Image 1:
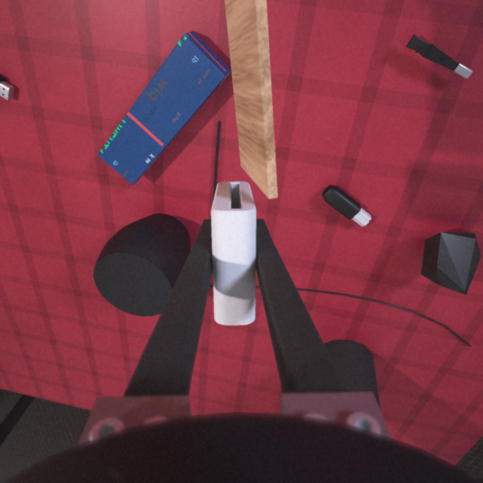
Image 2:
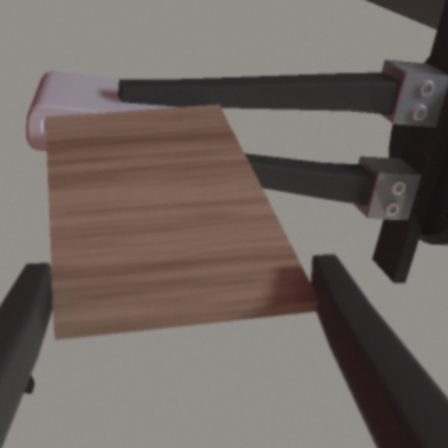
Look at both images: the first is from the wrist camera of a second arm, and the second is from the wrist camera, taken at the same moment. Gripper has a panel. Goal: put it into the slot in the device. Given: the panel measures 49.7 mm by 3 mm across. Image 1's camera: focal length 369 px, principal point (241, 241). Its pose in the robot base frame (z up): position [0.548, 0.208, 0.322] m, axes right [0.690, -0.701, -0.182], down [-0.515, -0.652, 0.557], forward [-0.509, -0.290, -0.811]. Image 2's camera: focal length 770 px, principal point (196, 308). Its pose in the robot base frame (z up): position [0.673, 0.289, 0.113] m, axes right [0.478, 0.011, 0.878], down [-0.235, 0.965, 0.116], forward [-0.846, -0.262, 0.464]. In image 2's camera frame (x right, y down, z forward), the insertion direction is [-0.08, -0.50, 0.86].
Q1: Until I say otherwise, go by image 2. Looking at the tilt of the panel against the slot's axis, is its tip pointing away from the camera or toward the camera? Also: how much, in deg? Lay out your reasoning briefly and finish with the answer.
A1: Tip at (133, 115)
50 mm back along its center line: (156, 198)
If it were straight, that would be at (135, 178)
The difference has a component of 21.6 px away from the camera
At about 4.06 px/mm, that's 21.6 / 4.06 = 5.3 mm
Its tail end leans asin(5.3 / 50) = 6° that way, so its tip points toward the camera
So: Toward, 6°

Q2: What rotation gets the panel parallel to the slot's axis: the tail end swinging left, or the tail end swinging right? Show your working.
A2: Tip at (133, 115)
50 mm back along its center line: (156, 198)
If it were straight, that would be at (135, 178)
The difference has a component of 20.5 px right
At about 4.32 px/mm, that's 20.5 / 4.32 = 4.7 mm
Its tail end leans asin(4.7 / 50) = 5° that way, so its tip points left
So: Left

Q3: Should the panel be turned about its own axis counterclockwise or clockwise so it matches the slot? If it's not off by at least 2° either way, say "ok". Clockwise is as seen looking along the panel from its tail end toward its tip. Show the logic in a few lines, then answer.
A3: Across its tip, its midline runs from (45, 121) to (219, 109)
Matched to the slot, that would run from (45, 108) to (217, 121)
So it's rolled about 9° counterclockwise
So: Clockwise

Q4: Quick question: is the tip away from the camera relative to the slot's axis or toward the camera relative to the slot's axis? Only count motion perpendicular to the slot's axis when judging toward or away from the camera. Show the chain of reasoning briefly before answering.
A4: Image 2: tip at (133, 115), slot at (128, 136)
Image 1: tip at (256, 179), slot at (235, 193)
Let g be the gap along the axis, d the offset away from image 2's camera, and s the offset to the right in image 2
s ≈ 1.5 mm
In image 2 it looks -6.0 mm out along the axis: 0.31 g + 0.95 d - 0.01 s = -6.0
In image 1 it looks 5.0 mm out along the axis: 0.98 g - 0.02 d - 0.19 s = 5.0
Solving: g = 5.2 mm, d = -8.0 mm
So: Toward
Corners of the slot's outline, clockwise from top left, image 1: (231, 182), (238, 182), (241, 208), (230, 208)
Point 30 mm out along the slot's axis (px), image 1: (234, 111)
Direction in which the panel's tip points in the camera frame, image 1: [0.10, 0.90, 0.42]
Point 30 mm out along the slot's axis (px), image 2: (129, 172)
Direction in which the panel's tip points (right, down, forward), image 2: [-0.17, -0.59, 0.79]
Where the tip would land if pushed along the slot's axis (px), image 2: (133, 110)
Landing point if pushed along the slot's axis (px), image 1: (256, 193)
